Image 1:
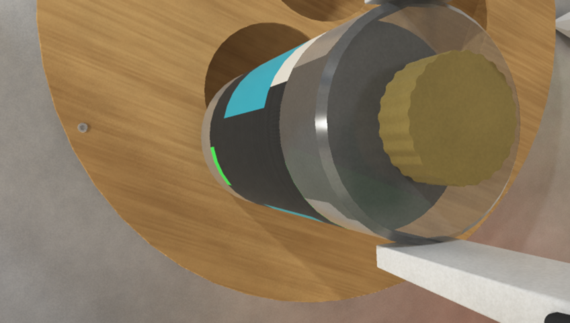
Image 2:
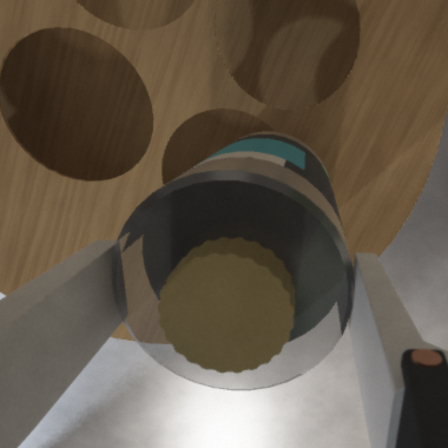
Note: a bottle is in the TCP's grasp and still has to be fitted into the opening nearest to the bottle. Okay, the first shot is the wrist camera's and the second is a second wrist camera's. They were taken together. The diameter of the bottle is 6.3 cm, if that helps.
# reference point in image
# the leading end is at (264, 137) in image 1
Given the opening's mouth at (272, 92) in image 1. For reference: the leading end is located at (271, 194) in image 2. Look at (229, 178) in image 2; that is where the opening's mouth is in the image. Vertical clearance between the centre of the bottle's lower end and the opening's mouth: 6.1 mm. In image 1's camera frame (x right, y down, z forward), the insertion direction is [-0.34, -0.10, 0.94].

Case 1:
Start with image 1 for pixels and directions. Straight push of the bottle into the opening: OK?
Not yet. Swing the bottle's rear end 5 deg down in the image and 2 deg toward the camera, pivoting on its leading end. Move the bottle 22 mm up in the image and 5 mm away from the camera. Then guide it straight in.
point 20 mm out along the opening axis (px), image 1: (286, 91)
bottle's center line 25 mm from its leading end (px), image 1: (284, 136)
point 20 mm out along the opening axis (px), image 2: (226, 187)
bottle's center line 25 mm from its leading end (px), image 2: (267, 205)
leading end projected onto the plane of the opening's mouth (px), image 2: (271, 191)
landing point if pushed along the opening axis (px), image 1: (261, 137)
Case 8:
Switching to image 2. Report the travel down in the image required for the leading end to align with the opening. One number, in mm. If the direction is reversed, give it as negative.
-8
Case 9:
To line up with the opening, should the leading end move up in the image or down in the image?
up
